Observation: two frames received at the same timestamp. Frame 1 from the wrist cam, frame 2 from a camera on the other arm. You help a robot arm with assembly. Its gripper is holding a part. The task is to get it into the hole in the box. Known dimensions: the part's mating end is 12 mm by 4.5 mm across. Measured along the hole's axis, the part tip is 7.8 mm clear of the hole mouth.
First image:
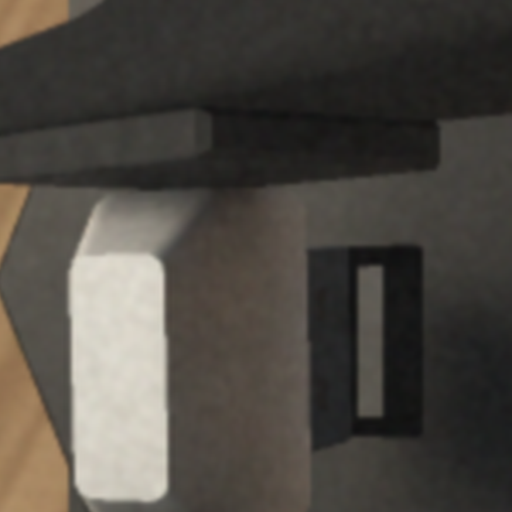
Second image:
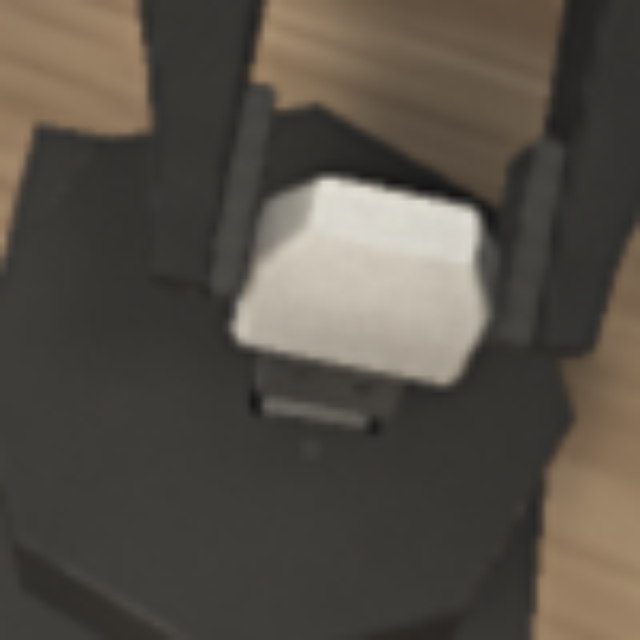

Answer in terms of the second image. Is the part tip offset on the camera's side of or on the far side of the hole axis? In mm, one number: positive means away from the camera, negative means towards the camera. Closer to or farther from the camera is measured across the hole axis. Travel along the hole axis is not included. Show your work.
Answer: The second image: tip at [325, 384], hole at [317, 400]
The first image: tip at [311, 343], hole at [382, 341]
Let g be the gap along the axis, d the offset away from the second image's camera, and s the offset to the right in the second image
s ≈ 0.4 mm
In the second image it looks 1.5 mm out along the axis: 0.41 g + 0.91 d = 1.5
In the first image it looks 3.9 mm out along the axis: 0.26 g - 0.96 d + 0.06 s = 3.9
Solving: g = 7.9 mm, d = -1.9 mm
So: -1.9
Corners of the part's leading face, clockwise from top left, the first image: [271, 247], [348, 244], [352, 441], [275, 440]
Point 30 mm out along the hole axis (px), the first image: [217, 337]
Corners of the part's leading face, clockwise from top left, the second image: [262, 348], [395, 374], [389, 421], [254, 395]
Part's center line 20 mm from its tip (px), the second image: [367, 285]
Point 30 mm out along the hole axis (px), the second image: [356, 247]
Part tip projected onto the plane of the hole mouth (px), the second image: [316, 419]
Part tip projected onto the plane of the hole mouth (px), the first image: [349, 344]
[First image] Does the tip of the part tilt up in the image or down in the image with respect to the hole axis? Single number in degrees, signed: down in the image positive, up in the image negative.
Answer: -4
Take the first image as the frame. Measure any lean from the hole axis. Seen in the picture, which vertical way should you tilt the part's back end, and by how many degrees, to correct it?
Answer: Up, 4°
